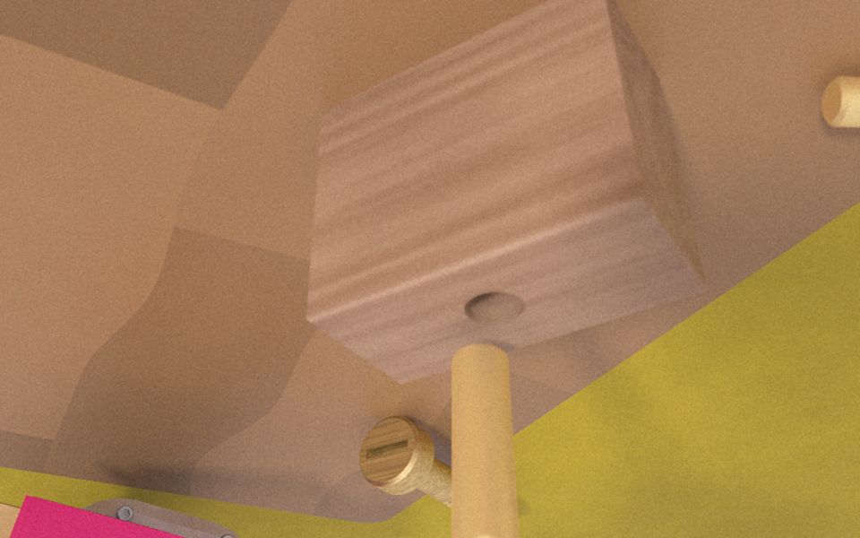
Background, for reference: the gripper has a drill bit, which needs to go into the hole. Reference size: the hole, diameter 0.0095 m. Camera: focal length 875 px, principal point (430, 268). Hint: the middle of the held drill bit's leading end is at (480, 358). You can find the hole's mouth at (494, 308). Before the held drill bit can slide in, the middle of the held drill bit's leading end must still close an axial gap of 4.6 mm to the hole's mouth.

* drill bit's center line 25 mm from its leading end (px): (484, 494)
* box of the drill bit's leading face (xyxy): [457, 343, 502, 372]
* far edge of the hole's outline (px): (495, 323)
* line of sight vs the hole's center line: 58 degrees
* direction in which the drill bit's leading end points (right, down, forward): [0.02, -0.69, 0.72]
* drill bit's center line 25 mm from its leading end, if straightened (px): (487, 511)
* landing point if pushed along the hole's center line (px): (478, 333)
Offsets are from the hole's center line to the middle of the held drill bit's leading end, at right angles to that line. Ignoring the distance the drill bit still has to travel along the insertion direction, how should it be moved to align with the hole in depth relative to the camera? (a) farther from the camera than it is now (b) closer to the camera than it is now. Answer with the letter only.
b
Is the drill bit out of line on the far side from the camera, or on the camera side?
On the far side from the camera, 7.4 mm.
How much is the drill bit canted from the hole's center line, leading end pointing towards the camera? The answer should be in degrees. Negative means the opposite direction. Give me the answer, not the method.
-12
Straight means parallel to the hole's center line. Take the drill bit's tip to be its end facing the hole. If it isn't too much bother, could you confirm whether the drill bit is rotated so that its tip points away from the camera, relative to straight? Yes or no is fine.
Yes
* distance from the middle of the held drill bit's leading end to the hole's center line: 7.8 mm
